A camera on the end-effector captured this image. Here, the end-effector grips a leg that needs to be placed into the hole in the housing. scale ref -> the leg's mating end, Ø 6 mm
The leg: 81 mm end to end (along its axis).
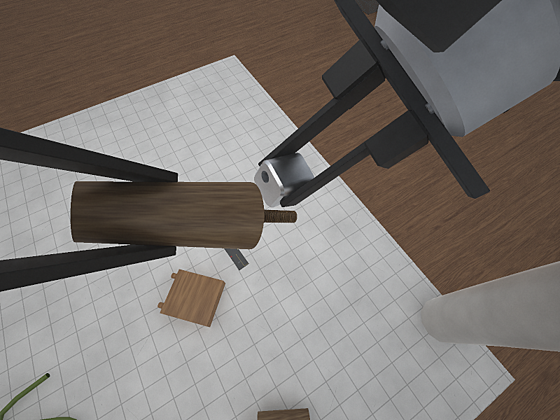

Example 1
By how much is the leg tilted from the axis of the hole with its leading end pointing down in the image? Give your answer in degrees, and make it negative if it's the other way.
+19.9
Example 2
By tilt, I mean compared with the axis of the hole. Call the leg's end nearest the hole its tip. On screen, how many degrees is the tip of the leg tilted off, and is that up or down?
19.9°, down
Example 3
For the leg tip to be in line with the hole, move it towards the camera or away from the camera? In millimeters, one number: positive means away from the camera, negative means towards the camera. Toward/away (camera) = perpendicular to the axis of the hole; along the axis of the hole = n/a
+24
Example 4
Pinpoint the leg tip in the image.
[294, 216]
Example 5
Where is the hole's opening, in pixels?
[265, 176]
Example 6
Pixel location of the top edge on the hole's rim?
[262, 170]
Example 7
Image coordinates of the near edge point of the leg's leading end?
[297, 216]
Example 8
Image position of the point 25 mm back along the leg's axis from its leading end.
[245, 215]
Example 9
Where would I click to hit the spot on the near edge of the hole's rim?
[268, 175]
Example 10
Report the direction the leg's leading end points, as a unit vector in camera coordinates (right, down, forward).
[0.85, 0.02, 0.53]
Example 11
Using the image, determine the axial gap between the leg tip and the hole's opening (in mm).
7
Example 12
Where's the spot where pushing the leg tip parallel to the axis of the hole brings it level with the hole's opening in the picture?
[305, 212]
